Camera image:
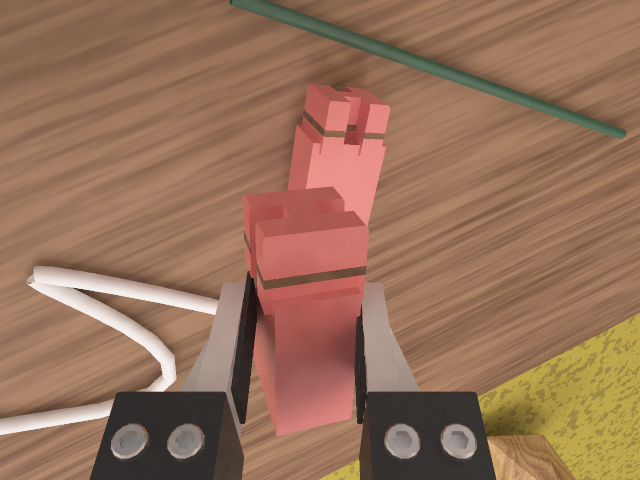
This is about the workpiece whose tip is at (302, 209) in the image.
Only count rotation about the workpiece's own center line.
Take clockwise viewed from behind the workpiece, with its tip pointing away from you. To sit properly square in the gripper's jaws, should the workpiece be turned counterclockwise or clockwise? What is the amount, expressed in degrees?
Counterclockwise, 18°
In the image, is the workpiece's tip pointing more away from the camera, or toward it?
Toward
